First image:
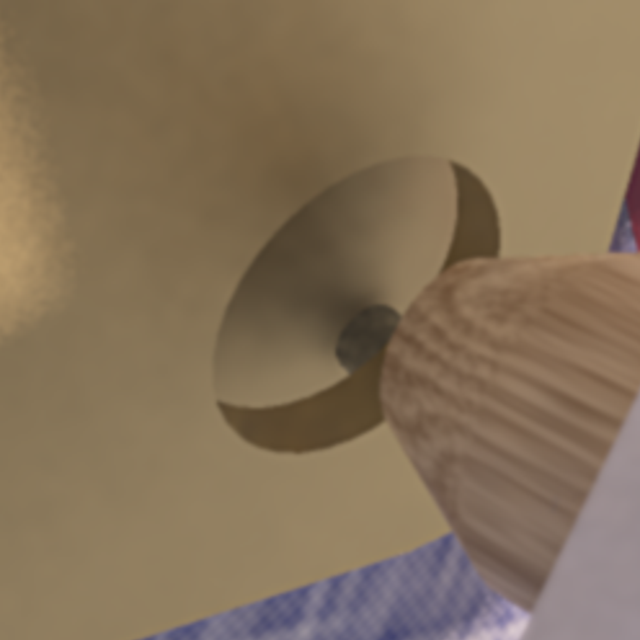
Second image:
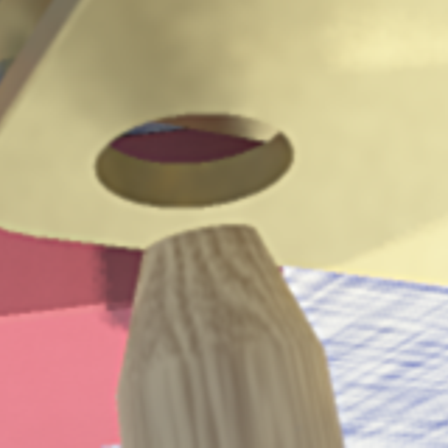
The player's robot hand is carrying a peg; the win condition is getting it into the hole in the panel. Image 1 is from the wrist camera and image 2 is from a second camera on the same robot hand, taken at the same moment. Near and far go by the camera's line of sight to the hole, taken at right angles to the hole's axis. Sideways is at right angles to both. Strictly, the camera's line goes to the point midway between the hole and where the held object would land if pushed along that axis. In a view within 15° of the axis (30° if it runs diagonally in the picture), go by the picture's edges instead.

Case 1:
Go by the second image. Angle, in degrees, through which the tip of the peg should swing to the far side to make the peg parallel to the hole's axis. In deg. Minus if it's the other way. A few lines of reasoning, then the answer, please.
If it were straight, the peg would be seen about 67° from end-on
It's seen about 77° from end-on
Its rear end leans 77 - 67 = 10° to the far side, so its tip points to the near side
Answer: 10
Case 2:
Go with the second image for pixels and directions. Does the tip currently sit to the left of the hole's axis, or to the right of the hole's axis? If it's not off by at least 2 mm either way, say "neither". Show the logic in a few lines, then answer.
Tip at (200, 242), hole at (195, 163)
Gap along the axis ≈ 6.8 mm
Pushed straight in, it lands at (196, 171)
Its miss has a component of 1.2 px right
Scale that way ≈ 10.6 px/mm
Offset = 1.2 / 10.6 = 0.1 mm
Answer: neither
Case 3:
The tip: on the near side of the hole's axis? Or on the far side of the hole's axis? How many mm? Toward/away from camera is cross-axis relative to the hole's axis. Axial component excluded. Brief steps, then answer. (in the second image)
The second image: tip at (200, 242), hole at (195, 163)
The first image: tip at (453, 350), hole at (365, 304)
Let g be the gap along the axis, d the offset away from the second image's camera, and s the offset to the right in the second image
s ≈ 0.1 mm
In the second image it looks 6.8 mm out along the axis: 0.89 g + 0.45 d = 6.8
In the first image it looks -1.5 mm across the axis (down is positive): -0.93 d - 0.37 s = -1.5
Solving: g = 6.8 mm, d = 1.6 mm
Answer: 1.6 mm to the far side
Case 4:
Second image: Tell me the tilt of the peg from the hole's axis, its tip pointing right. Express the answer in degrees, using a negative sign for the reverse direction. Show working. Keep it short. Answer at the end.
Tip at (200, 242)
10 mm back along its center line: (219, 361)
If it were straight, that would be at (207, 358)
The difference has a component of 12.1 px right
At about 11.75 px/mm, that's 12.1 / 11.75 = 1.0 mm
Its rear end leans asin(1.0 / 10) = 6° that way, so its tip points left
Answer: -6
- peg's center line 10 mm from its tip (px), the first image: (581, 417)
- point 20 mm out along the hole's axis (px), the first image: (571, 509)
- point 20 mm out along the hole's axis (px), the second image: (208, 392)
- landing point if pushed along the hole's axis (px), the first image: (389, 287)
